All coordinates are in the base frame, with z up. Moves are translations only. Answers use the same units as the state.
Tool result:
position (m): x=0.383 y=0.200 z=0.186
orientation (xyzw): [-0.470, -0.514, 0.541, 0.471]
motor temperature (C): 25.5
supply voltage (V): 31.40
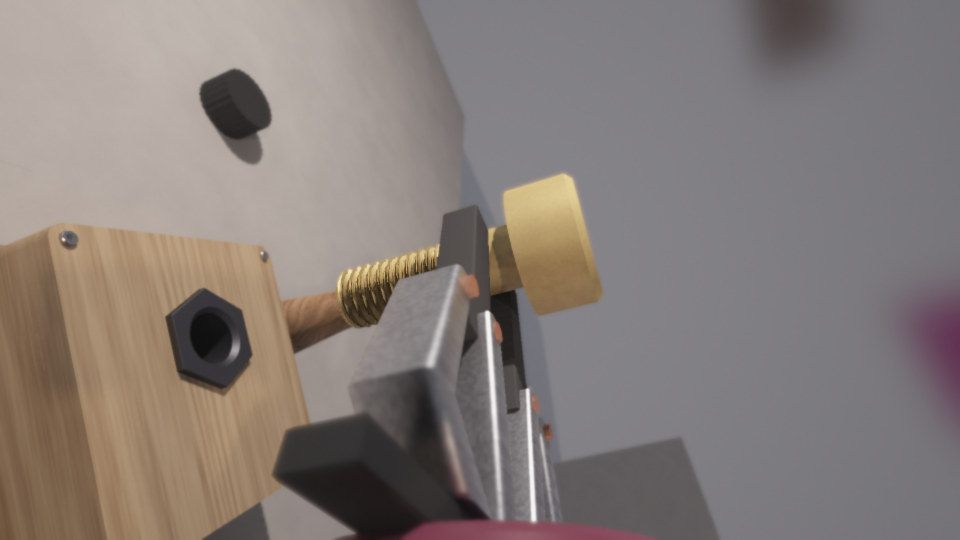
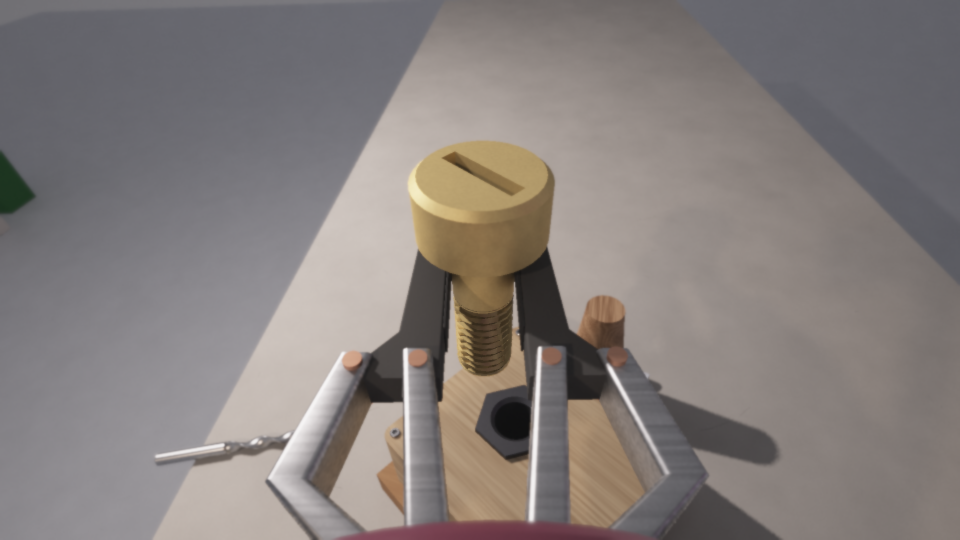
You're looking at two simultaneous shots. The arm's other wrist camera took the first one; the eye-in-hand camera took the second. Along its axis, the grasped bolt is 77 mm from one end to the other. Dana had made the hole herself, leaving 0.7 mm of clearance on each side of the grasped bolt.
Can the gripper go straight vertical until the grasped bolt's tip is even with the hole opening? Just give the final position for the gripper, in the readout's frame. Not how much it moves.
x=0.383 y=0.200 z=0.110
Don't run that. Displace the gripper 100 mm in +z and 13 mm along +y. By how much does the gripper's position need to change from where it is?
x=0.000 y=0.013 z=0.100
